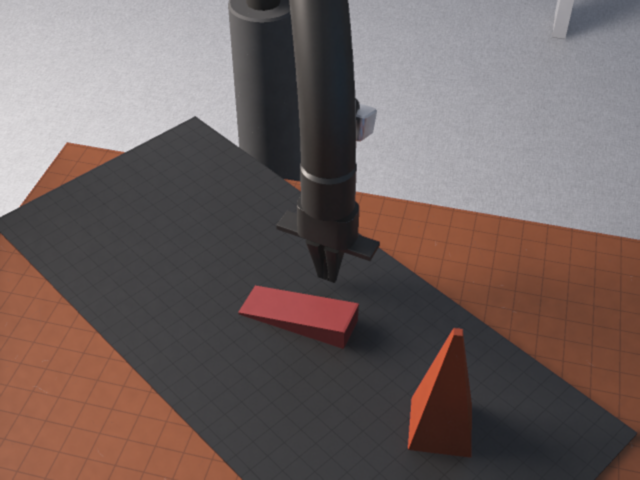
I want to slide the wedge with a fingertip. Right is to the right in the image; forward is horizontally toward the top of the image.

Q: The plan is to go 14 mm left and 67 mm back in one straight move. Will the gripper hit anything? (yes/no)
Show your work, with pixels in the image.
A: Path of the gripper's tip: [327, 279] to [310, 337]
Height above the table: 8 mm to 8 mm
After 25 mm, a finger hits the wedge at [328, 298].
Answer: yes
